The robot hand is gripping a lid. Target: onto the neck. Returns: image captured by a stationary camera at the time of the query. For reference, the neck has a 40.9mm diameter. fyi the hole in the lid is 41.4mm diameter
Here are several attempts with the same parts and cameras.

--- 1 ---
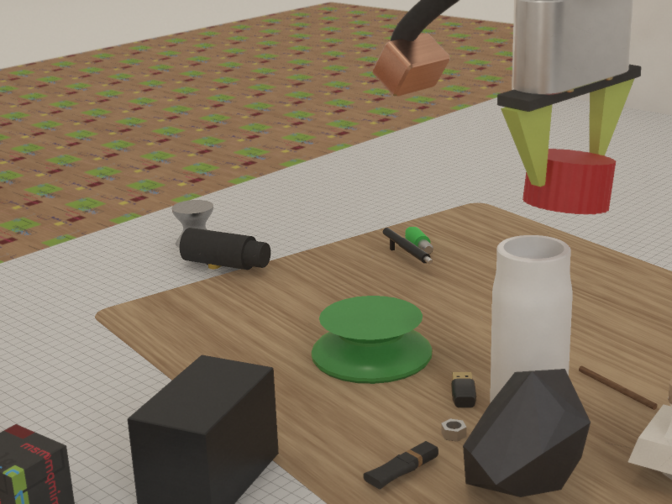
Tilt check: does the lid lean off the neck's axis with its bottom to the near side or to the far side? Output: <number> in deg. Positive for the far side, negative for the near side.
-8
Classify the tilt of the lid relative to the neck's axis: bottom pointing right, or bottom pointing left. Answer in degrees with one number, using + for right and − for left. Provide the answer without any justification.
-5
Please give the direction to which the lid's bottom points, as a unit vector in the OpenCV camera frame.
[-0.08, 0.96, 0.26]

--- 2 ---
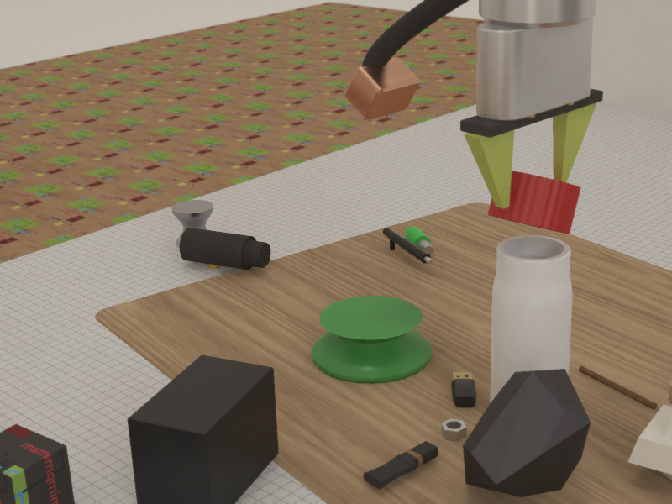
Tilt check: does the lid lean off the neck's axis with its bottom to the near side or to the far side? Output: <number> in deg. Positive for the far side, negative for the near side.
-21
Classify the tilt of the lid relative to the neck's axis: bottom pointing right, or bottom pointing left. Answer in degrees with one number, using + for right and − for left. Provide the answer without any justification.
-12
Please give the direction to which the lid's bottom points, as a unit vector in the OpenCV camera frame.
[-0.23, 0.97, 0.05]

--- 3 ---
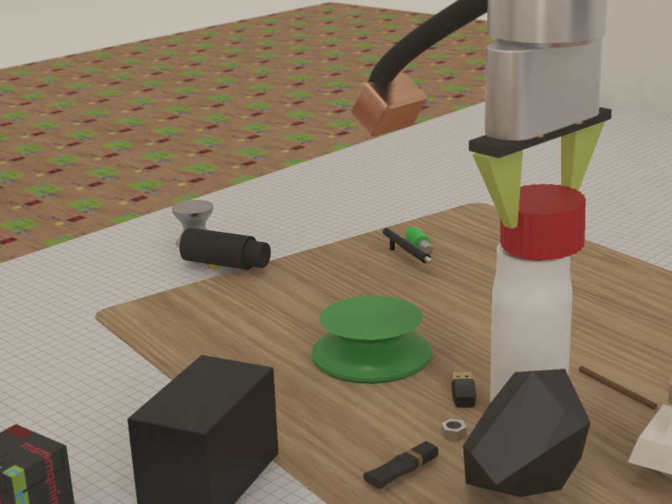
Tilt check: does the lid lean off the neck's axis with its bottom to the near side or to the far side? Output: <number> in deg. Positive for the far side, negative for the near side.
3
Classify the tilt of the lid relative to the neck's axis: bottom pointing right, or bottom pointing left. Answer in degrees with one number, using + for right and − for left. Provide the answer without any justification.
2
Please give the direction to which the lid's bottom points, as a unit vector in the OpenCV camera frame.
[0.07, 0.91, 0.40]

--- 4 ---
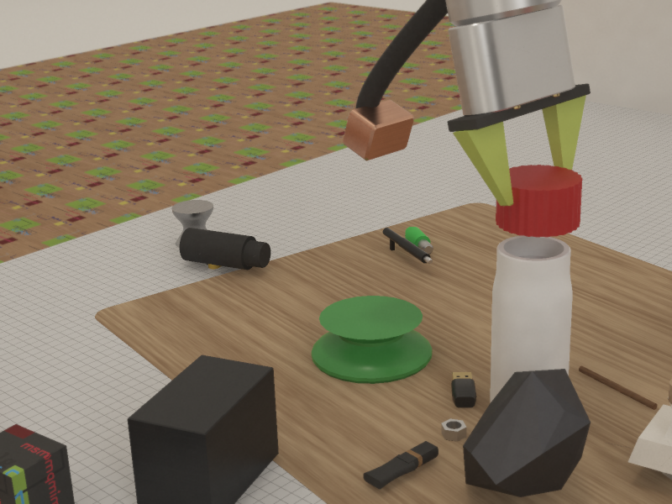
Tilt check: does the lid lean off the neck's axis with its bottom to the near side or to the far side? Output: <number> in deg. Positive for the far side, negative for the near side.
0
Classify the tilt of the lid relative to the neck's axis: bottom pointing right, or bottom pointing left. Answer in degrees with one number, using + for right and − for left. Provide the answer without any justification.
0
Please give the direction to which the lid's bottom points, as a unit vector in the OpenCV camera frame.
[0.03, 0.93, 0.37]

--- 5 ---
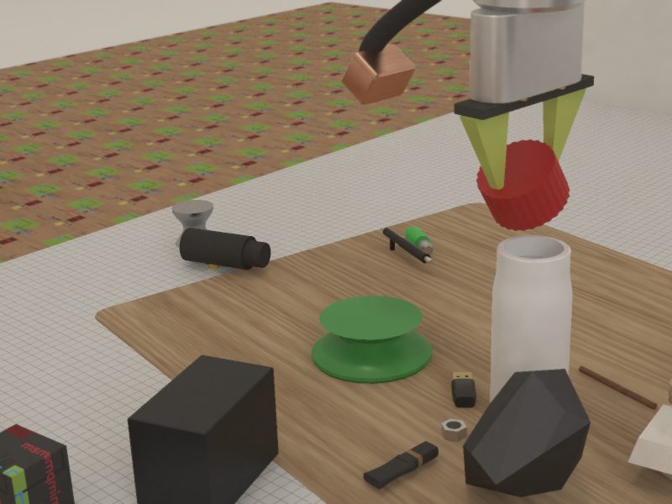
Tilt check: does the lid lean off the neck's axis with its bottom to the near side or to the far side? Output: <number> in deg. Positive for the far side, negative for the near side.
26
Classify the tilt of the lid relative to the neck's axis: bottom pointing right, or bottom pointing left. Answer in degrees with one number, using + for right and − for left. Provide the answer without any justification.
20
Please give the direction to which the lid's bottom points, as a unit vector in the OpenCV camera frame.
[0.43, 0.65, 0.63]

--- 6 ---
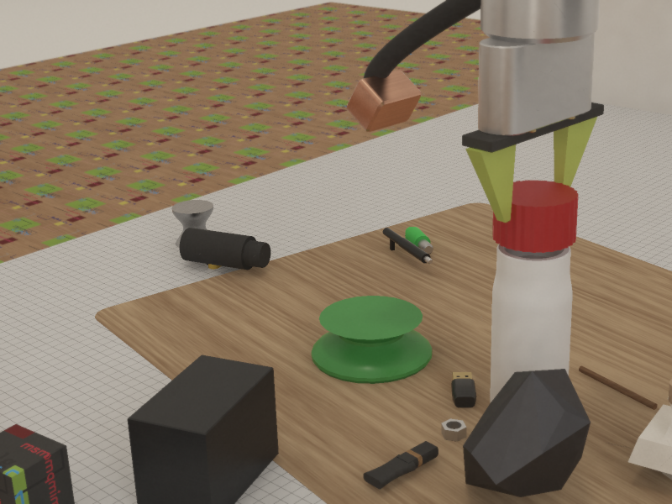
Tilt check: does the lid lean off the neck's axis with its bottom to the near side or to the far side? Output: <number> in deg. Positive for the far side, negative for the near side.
0
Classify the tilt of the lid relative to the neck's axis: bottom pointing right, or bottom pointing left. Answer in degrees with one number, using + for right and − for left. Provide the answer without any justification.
0
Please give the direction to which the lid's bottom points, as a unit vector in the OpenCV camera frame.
[0.03, 0.93, 0.37]
